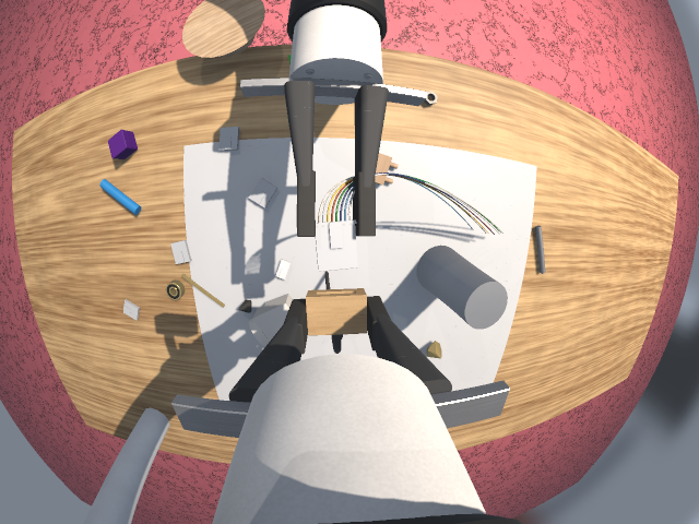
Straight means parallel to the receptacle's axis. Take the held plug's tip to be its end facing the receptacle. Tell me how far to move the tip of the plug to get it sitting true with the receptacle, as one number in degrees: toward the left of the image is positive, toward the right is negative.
2.5°
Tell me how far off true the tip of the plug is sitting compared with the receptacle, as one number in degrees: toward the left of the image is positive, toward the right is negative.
-2.5°
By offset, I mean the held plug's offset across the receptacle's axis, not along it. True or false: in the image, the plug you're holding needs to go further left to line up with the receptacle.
True
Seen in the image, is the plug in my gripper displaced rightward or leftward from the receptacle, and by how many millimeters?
Rightward, 2 mm
